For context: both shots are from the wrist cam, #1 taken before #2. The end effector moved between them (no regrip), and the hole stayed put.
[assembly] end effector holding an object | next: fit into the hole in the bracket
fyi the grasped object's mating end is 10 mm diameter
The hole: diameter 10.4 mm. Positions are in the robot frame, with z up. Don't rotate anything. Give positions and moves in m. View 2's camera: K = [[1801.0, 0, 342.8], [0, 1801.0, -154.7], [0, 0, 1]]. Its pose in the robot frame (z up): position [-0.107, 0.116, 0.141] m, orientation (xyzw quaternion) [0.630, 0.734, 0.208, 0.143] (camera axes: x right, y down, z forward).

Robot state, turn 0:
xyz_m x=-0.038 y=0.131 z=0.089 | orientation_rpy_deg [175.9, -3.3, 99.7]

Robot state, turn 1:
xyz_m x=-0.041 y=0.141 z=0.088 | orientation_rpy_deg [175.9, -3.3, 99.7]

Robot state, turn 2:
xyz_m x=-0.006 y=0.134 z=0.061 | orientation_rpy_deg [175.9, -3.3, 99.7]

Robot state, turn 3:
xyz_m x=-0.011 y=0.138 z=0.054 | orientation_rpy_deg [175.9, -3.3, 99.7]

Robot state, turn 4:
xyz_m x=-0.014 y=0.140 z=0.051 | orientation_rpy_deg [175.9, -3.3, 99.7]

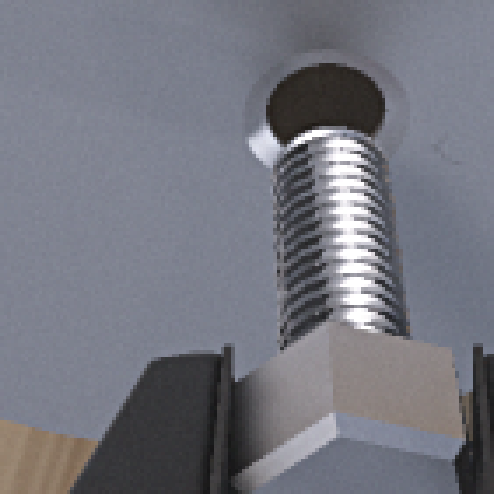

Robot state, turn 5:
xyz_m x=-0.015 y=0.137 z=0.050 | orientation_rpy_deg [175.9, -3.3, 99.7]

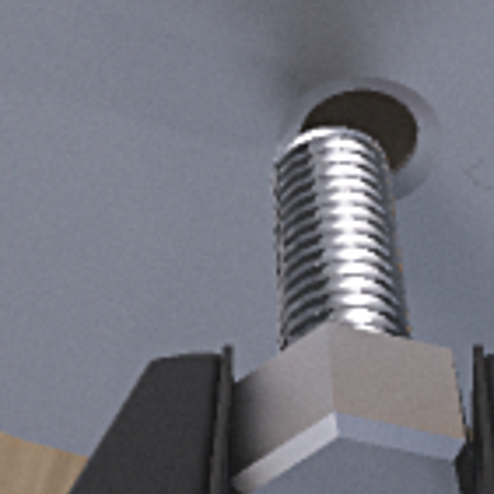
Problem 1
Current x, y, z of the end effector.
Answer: x=-0.015 y=0.137 z=0.050
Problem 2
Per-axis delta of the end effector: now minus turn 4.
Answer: x=-0.001 y=-0.003 z=-0.001
